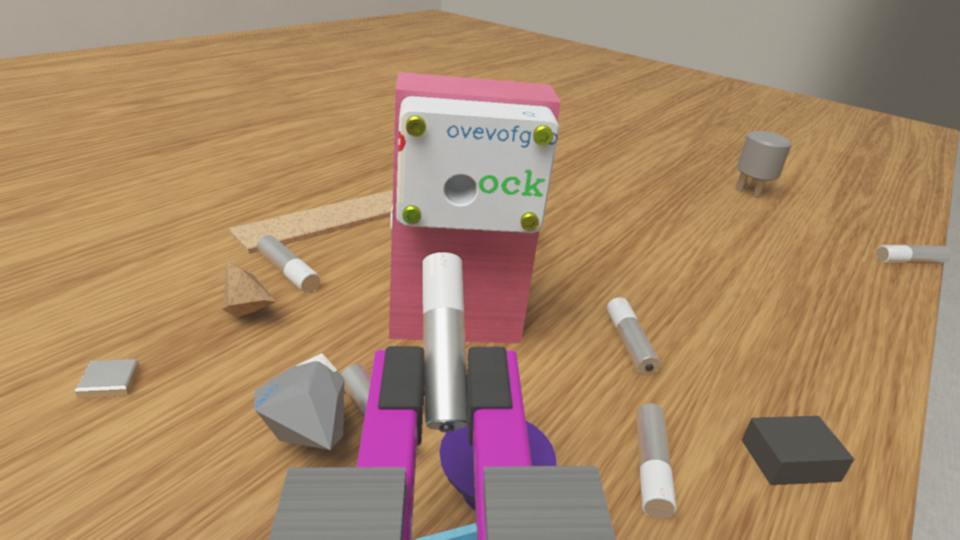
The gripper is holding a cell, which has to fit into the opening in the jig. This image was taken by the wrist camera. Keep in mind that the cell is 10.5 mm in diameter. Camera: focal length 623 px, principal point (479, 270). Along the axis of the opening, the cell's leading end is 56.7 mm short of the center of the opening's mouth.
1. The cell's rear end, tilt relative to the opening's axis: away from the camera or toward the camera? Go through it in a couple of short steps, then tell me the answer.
Leading end at (442, 261)
30 mm back along its center line: (445, 368)
If it were straight, that would be at (444, 328)
The difference has a component of 51.9 px away from the camera
At about 3.3 px/mm, that's 51.9 / 3.3 = 15.7 mm
Its rear end leans asin(15.7 / 30) = 32° that way, so its leading end points toward the camera
Answer: away
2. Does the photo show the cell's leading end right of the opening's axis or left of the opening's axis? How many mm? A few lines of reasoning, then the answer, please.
Leading end at (442, 261), opening at (460, 190)
Gap along the axis ≈ 56.7 mm
Pushed straight in, it lands at (439, 177)
Its miss has a component of 20.1 px left
Scale that way ≈ 2.87 px/mm
Offset = 20.1 / 2.87 = 7.0 mm
Answer: 7.0 mm left
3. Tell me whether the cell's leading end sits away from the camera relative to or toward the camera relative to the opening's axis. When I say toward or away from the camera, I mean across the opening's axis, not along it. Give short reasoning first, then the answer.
Leading end at (442, 261), opening at (460, 190)
Gap along the axis ≈ 56.7 mm
Pushed straight in, it lands at (439, 177)
Its miss has a component of 14.3 px toward the camera
Scale that way ≈ 2.65 px/mm
Offset = 14.3 / 2.65 = 5.4 mm
Answer: toward
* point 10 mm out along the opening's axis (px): (461, 202)
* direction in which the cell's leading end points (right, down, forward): [-0.05, -0.89, 0.45]
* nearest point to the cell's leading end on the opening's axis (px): (469, 276)
